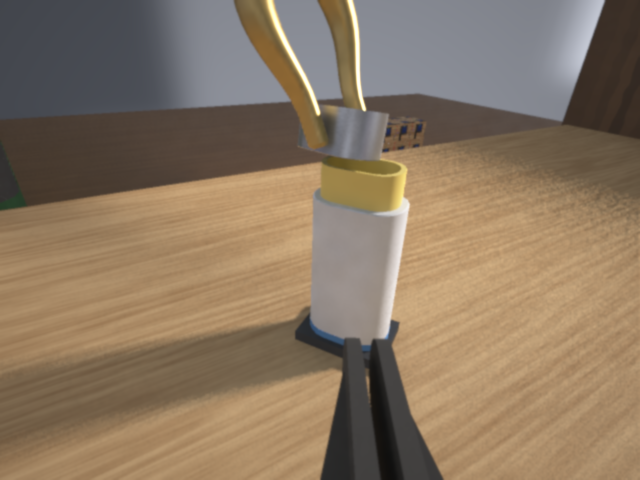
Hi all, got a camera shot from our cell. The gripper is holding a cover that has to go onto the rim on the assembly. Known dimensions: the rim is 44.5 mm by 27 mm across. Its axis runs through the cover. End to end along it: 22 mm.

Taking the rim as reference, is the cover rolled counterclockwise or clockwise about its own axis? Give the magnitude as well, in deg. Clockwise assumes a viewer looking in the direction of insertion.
Clockwise, 22°
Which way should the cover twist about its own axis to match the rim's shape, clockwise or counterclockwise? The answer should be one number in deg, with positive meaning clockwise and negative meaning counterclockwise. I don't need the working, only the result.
-22
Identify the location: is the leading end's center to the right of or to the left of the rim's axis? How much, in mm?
Left, 13.9 mm
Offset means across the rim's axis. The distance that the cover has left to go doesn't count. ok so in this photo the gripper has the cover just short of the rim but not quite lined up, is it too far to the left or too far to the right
too far to the left
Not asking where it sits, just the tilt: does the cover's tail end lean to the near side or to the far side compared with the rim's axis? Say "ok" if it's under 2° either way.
Far side
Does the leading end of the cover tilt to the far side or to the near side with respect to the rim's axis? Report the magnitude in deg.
Near side, 10°
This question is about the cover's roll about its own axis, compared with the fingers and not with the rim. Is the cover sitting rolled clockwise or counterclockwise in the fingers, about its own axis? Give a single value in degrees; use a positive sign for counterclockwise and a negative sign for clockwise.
-15
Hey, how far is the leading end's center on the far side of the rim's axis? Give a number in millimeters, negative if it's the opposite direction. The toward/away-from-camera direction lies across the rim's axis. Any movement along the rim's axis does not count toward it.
5.9
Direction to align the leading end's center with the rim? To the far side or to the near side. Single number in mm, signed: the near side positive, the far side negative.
5.9
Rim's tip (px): (363, 164)
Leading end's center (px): (337, 152)
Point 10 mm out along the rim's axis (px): (365, 144)
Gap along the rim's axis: 3.7 mm
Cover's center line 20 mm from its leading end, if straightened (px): (339, 113)
